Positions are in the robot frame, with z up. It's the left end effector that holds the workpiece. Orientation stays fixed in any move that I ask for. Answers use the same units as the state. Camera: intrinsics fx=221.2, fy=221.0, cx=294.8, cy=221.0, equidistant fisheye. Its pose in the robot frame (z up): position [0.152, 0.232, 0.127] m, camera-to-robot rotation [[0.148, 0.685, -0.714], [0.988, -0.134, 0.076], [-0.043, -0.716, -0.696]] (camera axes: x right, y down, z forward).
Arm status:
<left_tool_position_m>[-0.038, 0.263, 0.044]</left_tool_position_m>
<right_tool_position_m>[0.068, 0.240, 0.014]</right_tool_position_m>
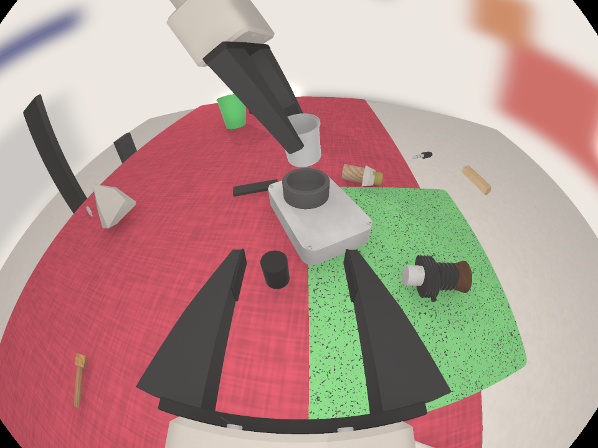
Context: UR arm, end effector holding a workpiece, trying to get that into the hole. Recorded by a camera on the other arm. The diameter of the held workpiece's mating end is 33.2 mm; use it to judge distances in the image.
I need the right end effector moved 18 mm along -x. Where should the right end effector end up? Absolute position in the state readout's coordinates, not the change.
[0.050, 0.240, 0.014]
